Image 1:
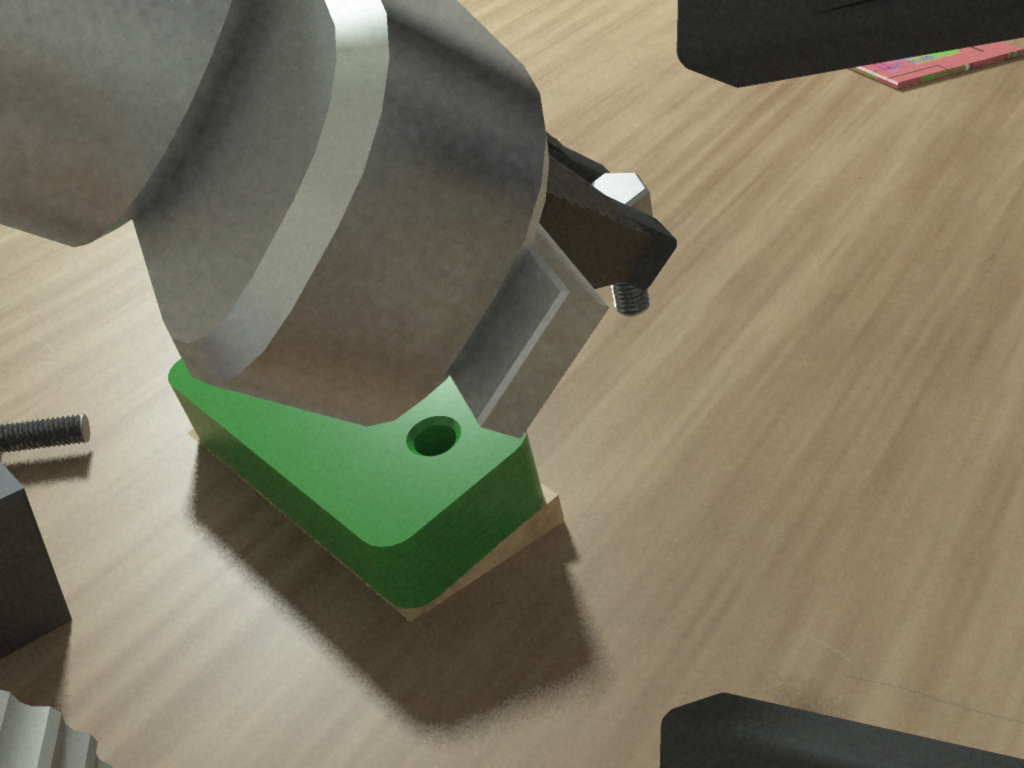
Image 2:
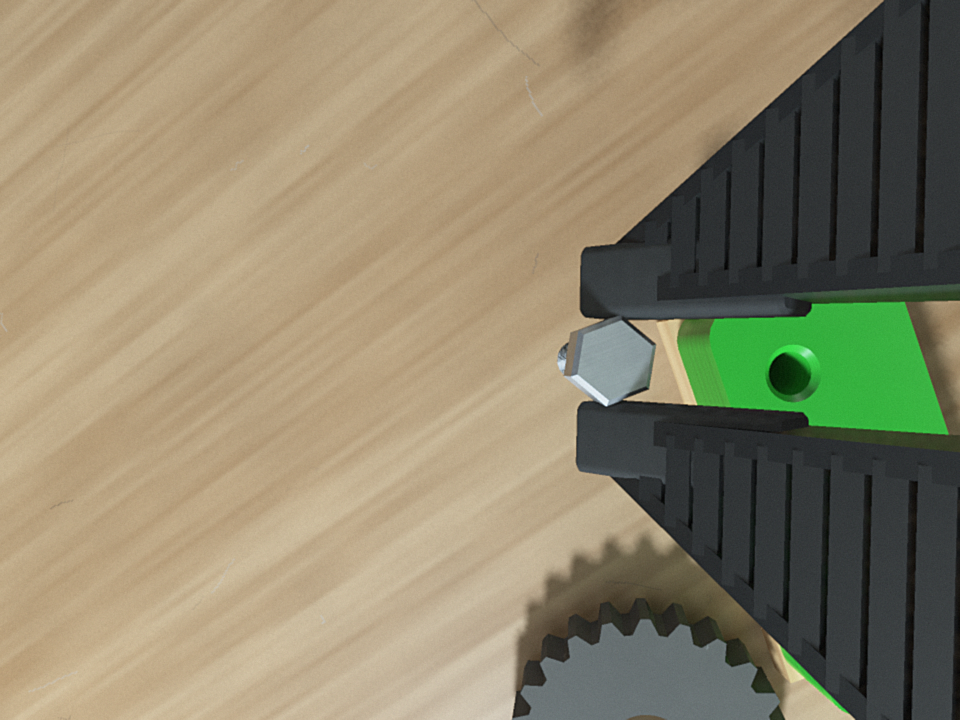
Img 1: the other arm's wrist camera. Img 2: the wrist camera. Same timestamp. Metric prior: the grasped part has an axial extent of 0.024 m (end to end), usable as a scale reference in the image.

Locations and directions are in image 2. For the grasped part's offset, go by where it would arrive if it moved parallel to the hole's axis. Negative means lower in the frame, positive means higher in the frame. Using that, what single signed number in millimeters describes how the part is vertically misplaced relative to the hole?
+1 mm

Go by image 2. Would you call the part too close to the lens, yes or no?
Yes

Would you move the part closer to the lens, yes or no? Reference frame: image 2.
No
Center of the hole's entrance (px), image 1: x=433, y=435
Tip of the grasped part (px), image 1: x=632, y=305
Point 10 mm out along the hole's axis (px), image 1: x=419, y=393
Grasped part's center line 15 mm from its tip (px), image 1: x=621, y=233
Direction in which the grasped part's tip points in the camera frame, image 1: [0.19, 0.72, 0.67]
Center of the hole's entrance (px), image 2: x=793, y=373
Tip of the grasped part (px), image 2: x=576, y=360
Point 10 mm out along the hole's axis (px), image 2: x=825, y=375
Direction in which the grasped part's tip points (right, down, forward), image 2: [-0.05, 0.00, 1.00]
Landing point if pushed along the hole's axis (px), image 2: x=563, y=359
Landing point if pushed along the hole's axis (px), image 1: x=640, y=352

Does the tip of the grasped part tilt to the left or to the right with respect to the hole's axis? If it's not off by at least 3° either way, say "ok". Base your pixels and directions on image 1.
ok

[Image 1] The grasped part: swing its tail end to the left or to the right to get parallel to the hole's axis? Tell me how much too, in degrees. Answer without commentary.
0°
